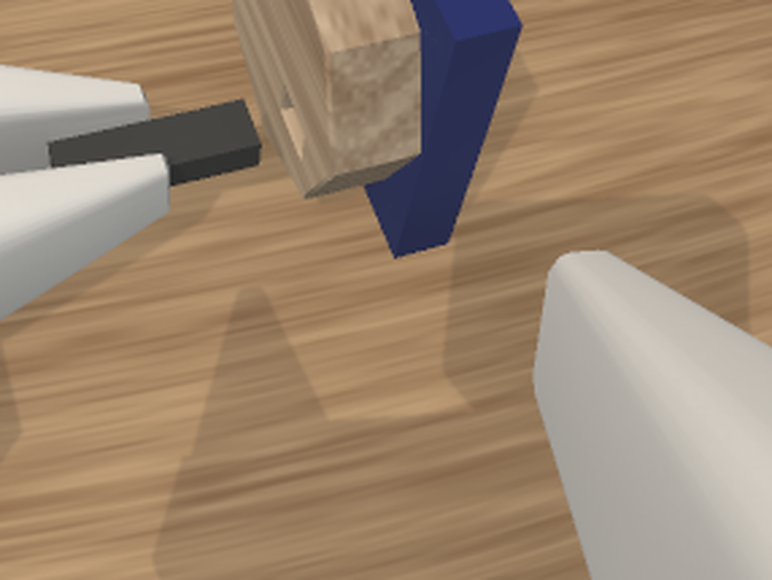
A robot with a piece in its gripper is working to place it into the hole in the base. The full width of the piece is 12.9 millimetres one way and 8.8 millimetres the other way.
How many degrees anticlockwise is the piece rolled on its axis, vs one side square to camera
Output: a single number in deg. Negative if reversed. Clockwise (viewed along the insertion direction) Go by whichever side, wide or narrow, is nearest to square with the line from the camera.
32
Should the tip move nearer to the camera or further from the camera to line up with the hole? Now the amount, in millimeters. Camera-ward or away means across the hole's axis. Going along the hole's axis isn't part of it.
Can't tell exactly from this view: somewhere between 7 mm nearer and 4 mm further. A closer look or another angle would help.
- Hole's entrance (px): (292, 121)
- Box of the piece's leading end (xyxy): [242, 98, 261, 165]
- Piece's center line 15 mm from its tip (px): (187, 146)
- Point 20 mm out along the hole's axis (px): (207, 141)
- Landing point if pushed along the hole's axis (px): (292, 122)
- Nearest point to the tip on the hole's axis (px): (251, 131)
